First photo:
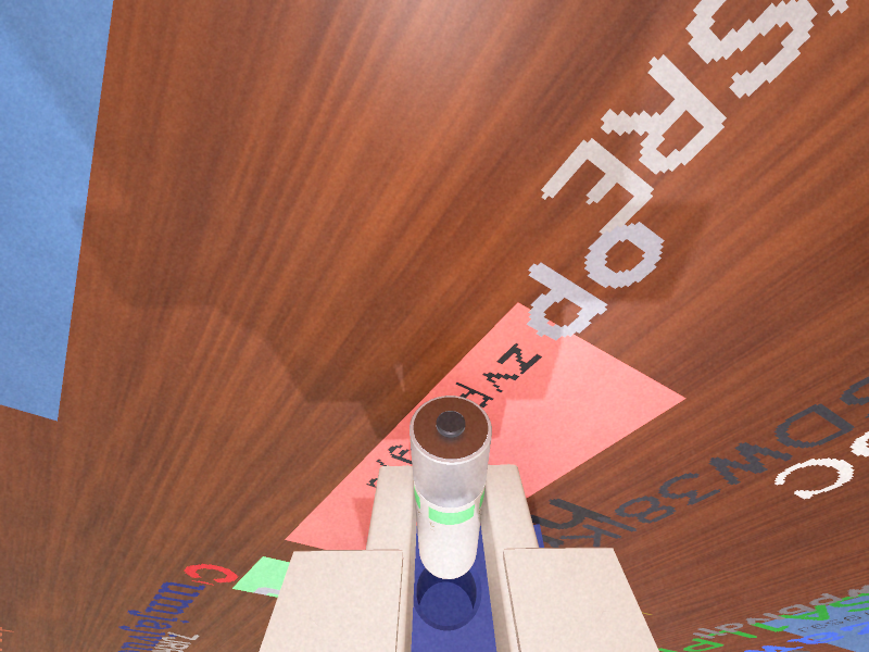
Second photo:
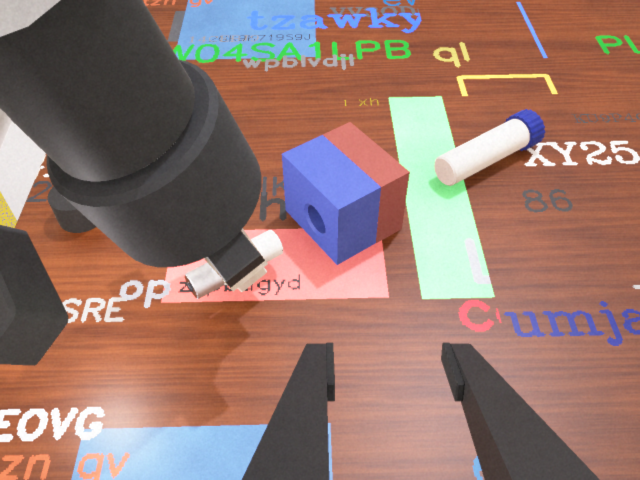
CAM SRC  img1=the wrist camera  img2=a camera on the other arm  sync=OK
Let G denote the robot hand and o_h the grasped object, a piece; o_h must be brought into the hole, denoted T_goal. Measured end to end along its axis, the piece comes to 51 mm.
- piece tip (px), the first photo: [447, 548]
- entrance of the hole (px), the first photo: [446, 588]
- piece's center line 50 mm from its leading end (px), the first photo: [450, 426]
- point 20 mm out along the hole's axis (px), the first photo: [447, 560]
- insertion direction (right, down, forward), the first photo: [0.01, 0.76, 0.65]
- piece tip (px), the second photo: [276, 241]
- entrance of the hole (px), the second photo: [314, 220]
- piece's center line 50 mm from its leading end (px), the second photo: [190, 286]
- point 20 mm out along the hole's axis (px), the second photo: [283, 236]
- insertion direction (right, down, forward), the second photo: [0.82, -0.44, 0.38]
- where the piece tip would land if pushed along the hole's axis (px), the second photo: [314, 221]
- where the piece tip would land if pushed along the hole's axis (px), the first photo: [446, 583]
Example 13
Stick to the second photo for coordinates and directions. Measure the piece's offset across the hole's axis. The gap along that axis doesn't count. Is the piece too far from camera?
Yes
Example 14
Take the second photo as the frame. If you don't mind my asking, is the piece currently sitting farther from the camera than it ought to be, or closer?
farther
